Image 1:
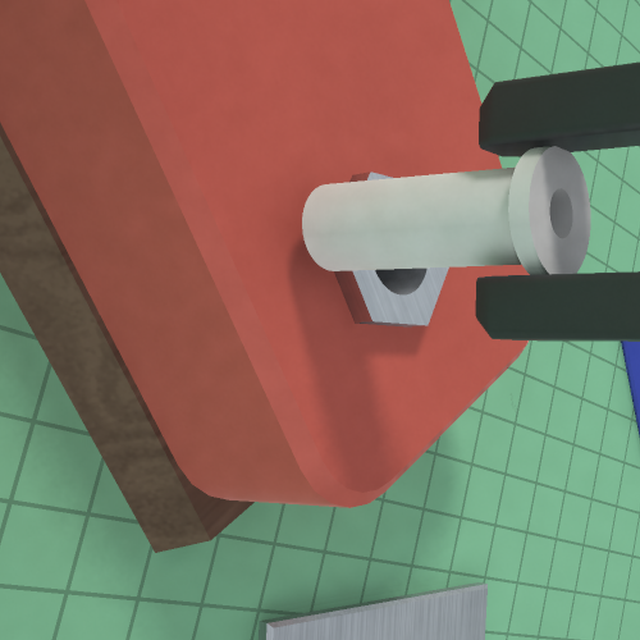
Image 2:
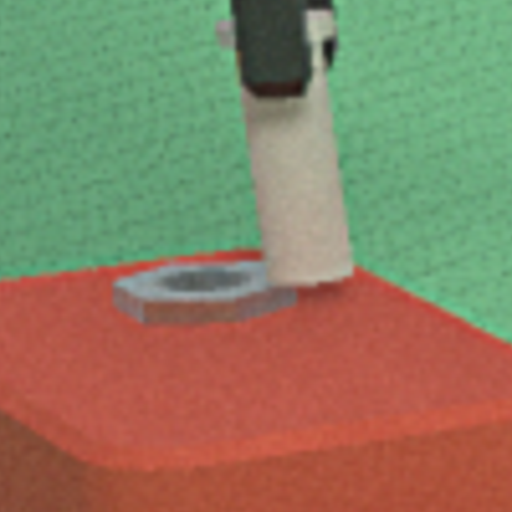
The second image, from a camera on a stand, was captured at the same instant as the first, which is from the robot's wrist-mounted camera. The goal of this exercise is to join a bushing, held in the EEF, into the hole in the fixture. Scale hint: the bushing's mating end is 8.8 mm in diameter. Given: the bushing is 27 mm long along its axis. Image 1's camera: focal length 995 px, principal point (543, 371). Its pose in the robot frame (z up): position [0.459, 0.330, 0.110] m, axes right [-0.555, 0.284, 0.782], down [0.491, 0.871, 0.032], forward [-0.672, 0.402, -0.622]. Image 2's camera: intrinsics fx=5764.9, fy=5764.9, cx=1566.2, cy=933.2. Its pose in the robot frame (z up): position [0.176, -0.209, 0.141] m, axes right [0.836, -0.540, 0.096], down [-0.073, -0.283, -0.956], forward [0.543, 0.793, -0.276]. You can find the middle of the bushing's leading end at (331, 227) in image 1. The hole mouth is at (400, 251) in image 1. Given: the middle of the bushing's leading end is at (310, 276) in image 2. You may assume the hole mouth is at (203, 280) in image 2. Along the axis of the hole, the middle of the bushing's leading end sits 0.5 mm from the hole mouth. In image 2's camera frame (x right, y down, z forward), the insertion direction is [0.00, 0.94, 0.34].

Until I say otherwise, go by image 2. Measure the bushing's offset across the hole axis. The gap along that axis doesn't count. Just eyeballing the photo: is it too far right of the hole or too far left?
It's too far right.
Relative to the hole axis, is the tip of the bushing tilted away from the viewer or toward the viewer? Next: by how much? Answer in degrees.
3° toward
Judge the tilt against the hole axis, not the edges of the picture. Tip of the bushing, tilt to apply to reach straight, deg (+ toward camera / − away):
-3°
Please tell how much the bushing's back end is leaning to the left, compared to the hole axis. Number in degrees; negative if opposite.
3
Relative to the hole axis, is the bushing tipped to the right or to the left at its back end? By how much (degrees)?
3° left
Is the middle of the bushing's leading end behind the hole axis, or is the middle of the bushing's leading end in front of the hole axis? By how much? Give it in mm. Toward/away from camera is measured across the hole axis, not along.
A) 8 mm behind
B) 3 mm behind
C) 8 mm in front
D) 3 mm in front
D
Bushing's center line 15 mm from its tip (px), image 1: (454, 220)
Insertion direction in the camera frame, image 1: [-0.84, 0.03, 0.54]
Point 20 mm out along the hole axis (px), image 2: (186, 88)
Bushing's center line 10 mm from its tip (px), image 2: (296, 180)
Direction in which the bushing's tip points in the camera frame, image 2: [0.07, 0.95, 0.30]
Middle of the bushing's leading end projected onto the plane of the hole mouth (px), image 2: (310, 281)
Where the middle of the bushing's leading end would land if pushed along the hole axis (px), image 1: (328, 228)
